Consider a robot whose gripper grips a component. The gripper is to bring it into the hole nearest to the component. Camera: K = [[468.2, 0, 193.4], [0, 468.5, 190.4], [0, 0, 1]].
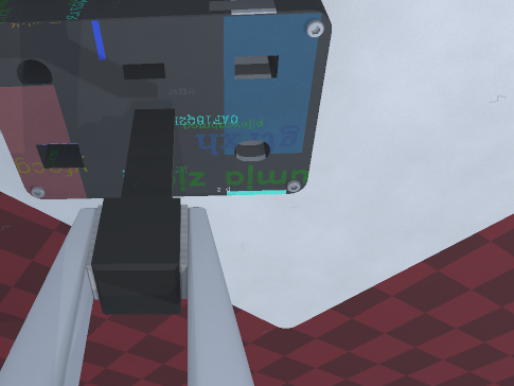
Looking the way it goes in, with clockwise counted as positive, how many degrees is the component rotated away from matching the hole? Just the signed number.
+3

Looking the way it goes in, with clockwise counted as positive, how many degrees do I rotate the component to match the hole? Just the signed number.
-3

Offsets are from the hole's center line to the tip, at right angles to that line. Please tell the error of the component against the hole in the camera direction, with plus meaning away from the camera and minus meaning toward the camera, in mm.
+10.2 mm

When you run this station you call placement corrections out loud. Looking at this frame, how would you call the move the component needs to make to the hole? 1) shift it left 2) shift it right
1

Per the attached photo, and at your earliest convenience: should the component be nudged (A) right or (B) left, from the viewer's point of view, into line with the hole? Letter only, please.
B

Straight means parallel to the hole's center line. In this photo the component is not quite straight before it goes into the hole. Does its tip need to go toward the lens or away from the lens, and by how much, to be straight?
Toward the lens, 2°
